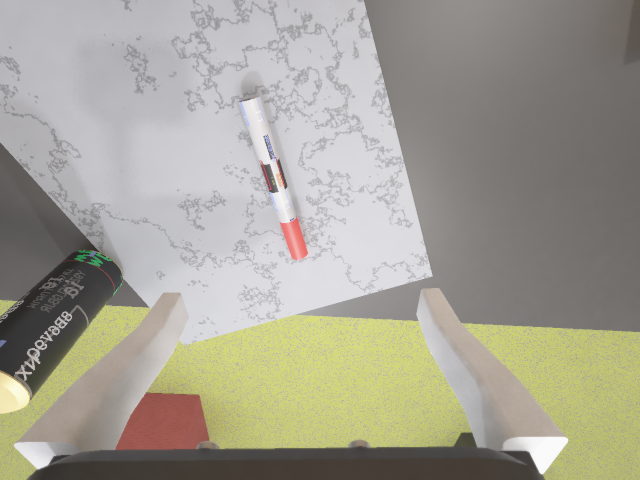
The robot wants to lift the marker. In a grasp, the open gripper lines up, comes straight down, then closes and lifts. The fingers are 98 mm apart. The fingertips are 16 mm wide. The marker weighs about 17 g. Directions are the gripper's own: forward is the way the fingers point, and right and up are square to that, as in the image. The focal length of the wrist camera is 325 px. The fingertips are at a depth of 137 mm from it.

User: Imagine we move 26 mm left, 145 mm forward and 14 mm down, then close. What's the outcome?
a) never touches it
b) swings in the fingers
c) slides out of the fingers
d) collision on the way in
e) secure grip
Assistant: c

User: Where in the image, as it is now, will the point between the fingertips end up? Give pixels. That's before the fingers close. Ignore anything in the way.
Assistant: (278, 192)

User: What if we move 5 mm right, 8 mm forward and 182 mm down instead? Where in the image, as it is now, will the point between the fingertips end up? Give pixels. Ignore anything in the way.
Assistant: (321, 477)

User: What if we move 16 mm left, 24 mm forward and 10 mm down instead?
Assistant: (272, 285)

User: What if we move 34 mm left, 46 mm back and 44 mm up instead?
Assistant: (132, 305)

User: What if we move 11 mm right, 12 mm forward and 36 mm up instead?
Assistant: (327, 215)
